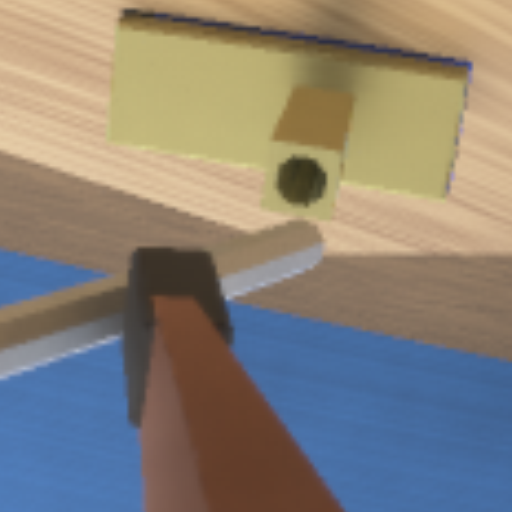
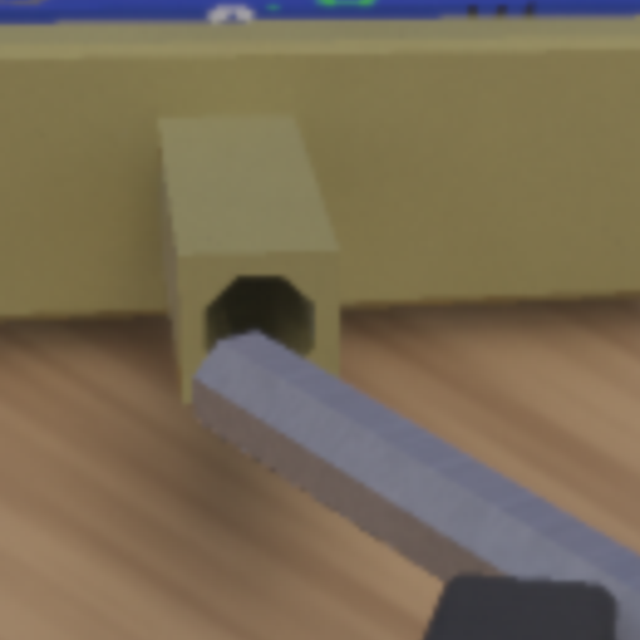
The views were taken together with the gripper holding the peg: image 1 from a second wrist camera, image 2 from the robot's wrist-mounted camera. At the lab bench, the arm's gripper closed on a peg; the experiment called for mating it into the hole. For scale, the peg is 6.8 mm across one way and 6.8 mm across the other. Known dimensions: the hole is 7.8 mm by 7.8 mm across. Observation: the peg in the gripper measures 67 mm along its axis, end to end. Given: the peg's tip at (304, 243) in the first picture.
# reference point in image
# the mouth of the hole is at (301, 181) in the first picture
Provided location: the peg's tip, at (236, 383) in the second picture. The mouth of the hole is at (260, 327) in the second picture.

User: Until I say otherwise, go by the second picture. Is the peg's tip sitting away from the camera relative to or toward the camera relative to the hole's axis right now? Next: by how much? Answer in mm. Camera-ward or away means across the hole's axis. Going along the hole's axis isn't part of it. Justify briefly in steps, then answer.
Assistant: The second picture: leading end at (236, 383), hole at (260, 327)
The first picture: leading end at (304, 243), hole at (301, 181)
Let g be the gap along the axis, d the offset away from the second picture's camera, and s the offset to the right in the second picture
s ≈ -2.3 mm
In the second picture it looks 3.1 mm out along the axis: 0.35 g + 0.94 d + 0.02 s = 3.1
In the first picture it looks 8.0 mm out along the axis: 0.33 g - 0.9 d + 0.3 s = 8.0
Solving: g = 17.6 mm, d = -3.2 mm
Answer: toward, 3.2 mm

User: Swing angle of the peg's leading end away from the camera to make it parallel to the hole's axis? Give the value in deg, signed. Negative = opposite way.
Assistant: 8

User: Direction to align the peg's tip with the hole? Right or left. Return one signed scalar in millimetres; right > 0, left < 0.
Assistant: 2.3

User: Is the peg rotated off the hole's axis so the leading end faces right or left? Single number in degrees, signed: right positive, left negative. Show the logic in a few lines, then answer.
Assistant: Leading end at (236, 383)
30 mm back along its center line: (532, 566)
If it were straight, that would be at (275, 592)
The difference has a component of 260.5 px right
At about 18.6 px/mm, that's 260.5 / 18.6 = 14.0 mm
Its tail end leans asin(14.0 / 30) = 28° that way, so its leading end points left
Answer: -28
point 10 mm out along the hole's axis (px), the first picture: (293, 202)
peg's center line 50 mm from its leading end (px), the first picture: (43, 329)
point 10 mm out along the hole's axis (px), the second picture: (271, 379)
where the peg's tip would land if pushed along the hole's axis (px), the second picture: (218, 291)
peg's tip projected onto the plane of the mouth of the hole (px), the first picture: (316, 201)

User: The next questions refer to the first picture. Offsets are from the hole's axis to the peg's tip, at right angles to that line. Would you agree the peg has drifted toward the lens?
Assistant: No

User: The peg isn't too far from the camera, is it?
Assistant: Yes, it is.
